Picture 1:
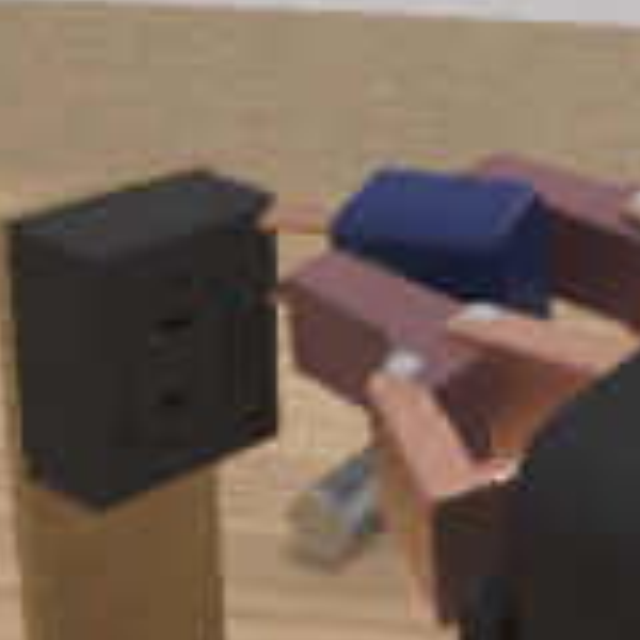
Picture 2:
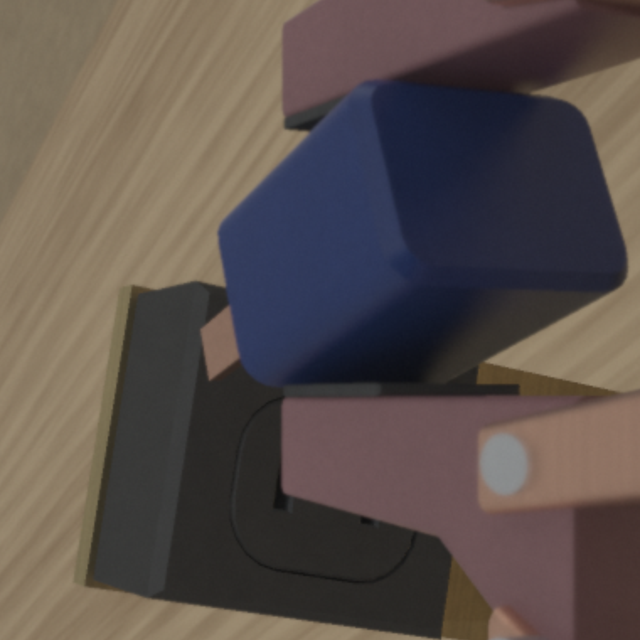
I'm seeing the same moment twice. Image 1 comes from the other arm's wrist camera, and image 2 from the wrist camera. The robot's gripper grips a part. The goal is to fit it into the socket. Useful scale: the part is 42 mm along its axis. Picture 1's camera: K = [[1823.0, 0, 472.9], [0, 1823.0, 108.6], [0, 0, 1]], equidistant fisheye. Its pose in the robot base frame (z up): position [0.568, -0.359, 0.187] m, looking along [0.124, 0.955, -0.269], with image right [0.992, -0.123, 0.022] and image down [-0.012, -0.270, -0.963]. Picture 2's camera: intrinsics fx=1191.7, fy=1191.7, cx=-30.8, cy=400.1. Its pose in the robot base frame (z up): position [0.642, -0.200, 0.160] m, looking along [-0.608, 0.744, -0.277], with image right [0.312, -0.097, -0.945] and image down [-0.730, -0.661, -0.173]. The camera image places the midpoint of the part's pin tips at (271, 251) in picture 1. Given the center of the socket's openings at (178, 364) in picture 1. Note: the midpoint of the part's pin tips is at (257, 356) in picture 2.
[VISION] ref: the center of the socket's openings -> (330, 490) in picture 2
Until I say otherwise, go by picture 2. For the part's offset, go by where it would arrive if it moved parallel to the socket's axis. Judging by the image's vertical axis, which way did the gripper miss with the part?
Up
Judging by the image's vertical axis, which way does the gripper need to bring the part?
Down
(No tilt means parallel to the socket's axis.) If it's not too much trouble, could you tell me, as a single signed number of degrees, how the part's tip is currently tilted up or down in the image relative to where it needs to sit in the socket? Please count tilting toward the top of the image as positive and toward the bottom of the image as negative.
-19°
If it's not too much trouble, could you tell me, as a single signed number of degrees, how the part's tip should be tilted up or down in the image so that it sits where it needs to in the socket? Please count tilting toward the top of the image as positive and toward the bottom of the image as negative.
+19°
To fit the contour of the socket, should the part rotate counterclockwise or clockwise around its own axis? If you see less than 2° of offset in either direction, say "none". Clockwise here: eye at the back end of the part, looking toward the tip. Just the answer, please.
clockwise
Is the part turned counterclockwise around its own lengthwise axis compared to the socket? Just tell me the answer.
yes
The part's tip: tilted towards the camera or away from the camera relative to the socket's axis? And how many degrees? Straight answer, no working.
0°
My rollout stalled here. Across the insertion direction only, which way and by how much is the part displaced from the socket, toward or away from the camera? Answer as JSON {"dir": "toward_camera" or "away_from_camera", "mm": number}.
{"dir": "toward_camera", "mm": 14}
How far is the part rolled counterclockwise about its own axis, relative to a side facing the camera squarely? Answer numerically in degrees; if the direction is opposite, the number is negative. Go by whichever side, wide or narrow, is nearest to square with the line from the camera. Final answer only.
-32
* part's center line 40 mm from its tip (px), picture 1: (516, 281)
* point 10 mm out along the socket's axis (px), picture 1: (222, 383)
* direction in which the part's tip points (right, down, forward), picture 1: [-0.93, -0.08, 0.36]
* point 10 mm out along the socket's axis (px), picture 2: (378, 495)
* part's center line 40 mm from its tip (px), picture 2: (485, 189)
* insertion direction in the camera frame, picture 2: [-0.28, 0.01, 0.96]
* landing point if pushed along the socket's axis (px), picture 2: (229, 359)
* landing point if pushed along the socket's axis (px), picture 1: (240, 241)
